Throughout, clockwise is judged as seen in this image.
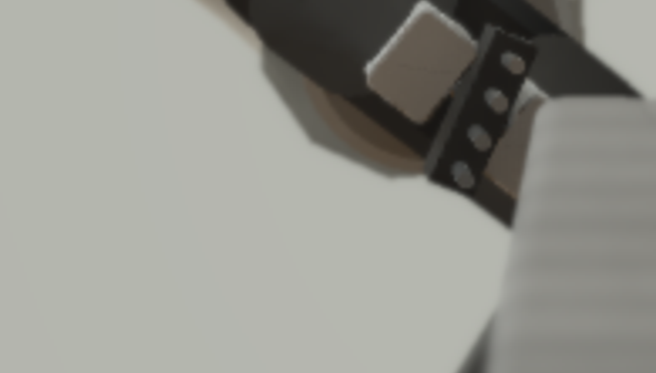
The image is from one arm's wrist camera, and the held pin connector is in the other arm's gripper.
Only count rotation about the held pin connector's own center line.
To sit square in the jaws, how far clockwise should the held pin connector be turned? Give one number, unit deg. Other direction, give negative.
15
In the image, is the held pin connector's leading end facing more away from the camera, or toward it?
toward
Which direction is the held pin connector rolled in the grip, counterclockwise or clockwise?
counterclockwise
